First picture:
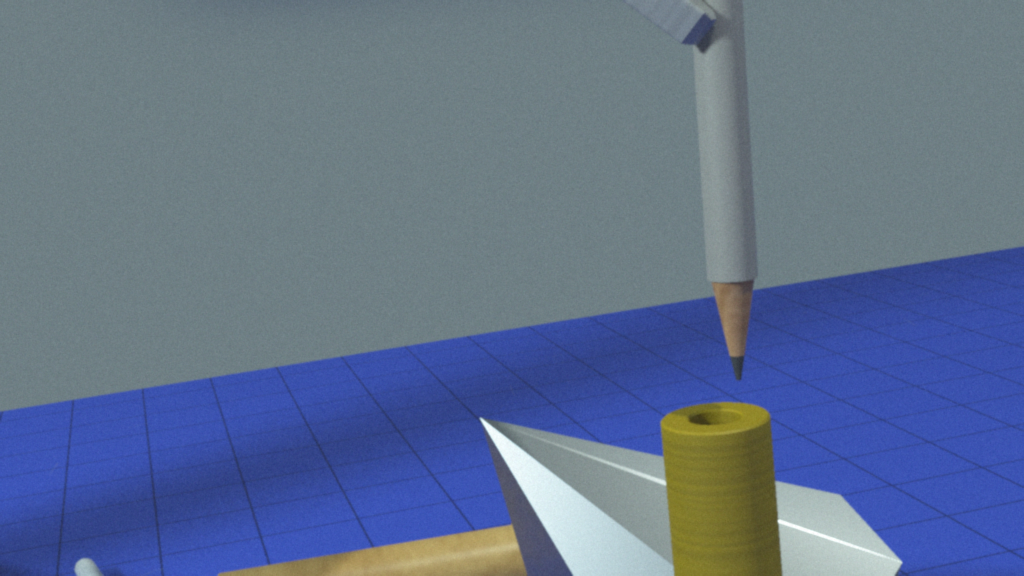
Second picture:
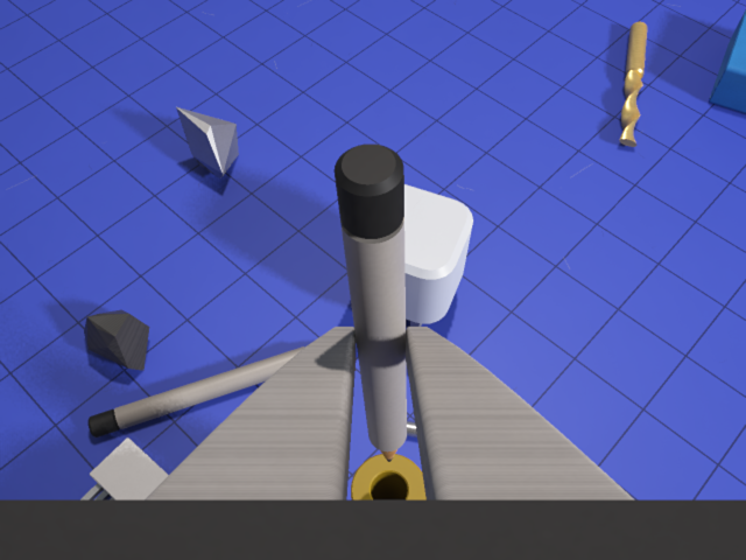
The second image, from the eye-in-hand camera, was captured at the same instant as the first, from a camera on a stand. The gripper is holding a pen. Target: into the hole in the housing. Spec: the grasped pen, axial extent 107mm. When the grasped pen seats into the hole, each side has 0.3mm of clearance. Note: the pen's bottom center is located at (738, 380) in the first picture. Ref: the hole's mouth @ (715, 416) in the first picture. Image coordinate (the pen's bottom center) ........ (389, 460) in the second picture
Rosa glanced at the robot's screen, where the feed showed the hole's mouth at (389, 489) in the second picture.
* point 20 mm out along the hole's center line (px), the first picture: (705, 306)
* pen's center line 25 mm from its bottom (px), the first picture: (730, 237)
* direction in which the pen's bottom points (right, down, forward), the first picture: [0.08, 0.99, 0.15]
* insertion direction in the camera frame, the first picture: [0.11, 0.98, 0.19]
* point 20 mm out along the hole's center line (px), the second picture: (390, 462)
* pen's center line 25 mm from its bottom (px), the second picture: (386, 421)
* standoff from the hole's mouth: 7.0 mm
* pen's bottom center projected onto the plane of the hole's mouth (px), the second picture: (388, 469)
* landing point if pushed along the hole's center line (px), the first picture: (741, 418)
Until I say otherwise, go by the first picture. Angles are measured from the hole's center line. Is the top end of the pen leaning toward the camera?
No
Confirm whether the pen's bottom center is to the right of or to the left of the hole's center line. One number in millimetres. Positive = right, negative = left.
+4.6
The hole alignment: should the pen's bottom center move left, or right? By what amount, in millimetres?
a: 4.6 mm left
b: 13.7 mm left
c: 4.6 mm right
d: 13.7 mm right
a
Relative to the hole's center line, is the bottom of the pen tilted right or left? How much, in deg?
1° left
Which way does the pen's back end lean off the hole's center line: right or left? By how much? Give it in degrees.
1° right
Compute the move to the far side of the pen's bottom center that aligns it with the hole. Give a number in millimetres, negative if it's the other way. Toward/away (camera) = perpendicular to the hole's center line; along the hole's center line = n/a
+2.1
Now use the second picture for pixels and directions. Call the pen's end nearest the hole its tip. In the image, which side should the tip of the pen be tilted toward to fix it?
Left
